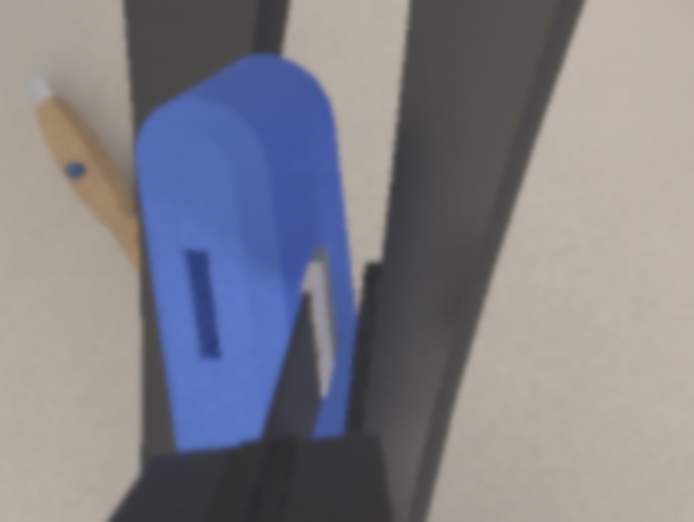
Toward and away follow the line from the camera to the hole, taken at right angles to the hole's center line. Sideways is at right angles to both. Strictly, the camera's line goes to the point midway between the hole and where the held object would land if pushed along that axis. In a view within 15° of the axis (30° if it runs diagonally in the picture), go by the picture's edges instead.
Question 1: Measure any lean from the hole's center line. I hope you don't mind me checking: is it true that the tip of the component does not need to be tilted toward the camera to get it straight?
No
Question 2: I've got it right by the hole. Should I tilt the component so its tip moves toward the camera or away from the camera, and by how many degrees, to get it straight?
Tip toward the camera, 15°
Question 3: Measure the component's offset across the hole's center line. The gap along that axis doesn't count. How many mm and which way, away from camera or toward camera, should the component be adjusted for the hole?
11.0 mm away from the camera.
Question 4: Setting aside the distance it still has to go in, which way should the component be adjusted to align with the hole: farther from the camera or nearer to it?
Farther
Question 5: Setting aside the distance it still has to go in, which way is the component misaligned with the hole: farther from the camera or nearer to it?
Nearer
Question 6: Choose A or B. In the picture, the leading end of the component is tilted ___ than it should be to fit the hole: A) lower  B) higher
B
